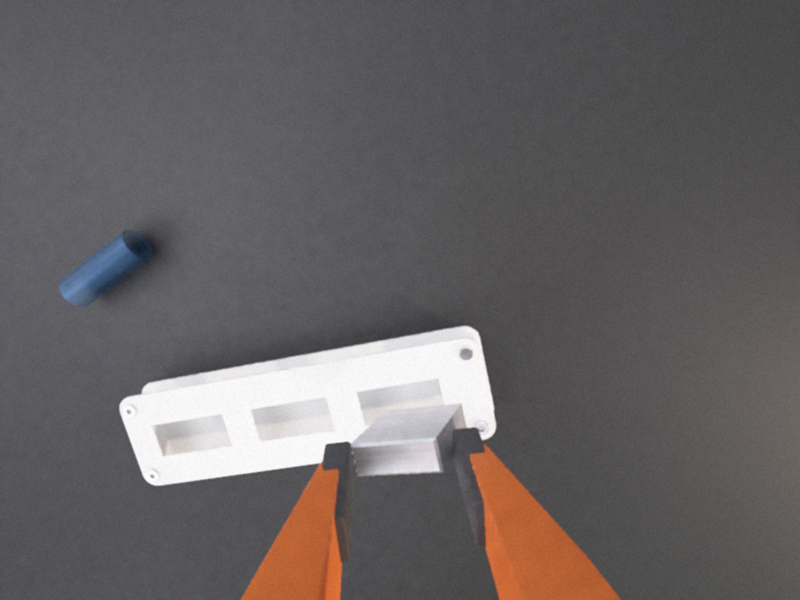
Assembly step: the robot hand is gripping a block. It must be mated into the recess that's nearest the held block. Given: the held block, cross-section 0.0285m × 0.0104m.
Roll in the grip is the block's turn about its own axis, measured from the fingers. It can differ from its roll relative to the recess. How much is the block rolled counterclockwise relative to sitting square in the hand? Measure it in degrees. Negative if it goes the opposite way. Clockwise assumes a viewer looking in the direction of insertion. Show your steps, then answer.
Across its leading end, its midline runs from [424, 408] to [429, 431]
Square in the fingers, that would run from [425, 408] to [427, 431]
So it's rolled about 8° counterclockwise
Answer: 8

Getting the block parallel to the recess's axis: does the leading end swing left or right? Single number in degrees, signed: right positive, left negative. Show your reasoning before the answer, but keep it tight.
Leading end at [426, 420]
30 mm back along its center line: [394, 458]
If it were straight, that would be at [419, 467]
The difference has a component of 26.2 px left
At about 3.42 px/mm, that's 26.2 / 3.42 = 7.7 mm
Its rear end leans asin(7.7 / 30) = 15° that way, so its leading end points right
Answer: -15

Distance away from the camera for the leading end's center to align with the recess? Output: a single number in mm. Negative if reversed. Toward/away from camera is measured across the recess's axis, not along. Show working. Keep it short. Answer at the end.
Leading end at [426, 420], recess at [400, 403]
Gap along the axis ≈ 18.6 mm
Pushed straight in, it lands at [430, 397]
Its miss has a component of 12.8 px toward the camera
Scale that way ≈ 2.37 px/mm
Offset = 12.8 / 2.37 = 5.4 mm
Answer: 5.4

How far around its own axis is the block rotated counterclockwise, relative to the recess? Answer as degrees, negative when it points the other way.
2

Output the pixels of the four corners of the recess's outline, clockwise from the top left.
[355, 392], [438, 378], [446, 415], [364, 427]

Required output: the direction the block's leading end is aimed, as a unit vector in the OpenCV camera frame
[0.37, -0.16, 0.92]

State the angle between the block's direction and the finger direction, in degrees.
25 degrees
